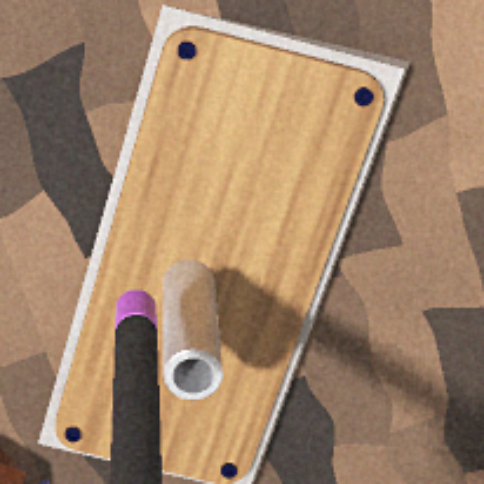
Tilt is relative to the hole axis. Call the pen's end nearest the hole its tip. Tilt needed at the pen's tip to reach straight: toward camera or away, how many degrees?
Toward, 4°
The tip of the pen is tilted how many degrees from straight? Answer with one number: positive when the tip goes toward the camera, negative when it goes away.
-4°
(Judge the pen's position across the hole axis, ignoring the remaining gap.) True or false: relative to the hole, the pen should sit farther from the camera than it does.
True
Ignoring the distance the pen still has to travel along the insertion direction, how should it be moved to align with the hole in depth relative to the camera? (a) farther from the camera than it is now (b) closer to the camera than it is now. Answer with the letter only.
a
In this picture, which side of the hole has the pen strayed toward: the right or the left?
It has strayed toward the left.
